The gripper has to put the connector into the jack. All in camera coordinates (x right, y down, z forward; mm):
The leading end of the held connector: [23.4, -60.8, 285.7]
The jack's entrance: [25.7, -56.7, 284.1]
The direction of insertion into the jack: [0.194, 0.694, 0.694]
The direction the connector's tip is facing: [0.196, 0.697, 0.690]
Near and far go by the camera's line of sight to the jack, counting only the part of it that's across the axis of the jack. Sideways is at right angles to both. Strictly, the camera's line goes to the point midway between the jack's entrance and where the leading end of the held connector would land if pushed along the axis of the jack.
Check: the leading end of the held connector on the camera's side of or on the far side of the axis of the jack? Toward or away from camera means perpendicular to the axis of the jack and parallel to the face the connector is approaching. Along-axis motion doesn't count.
Far side
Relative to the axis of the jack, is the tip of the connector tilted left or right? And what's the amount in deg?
0°
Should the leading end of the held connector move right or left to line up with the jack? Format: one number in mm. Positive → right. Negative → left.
2
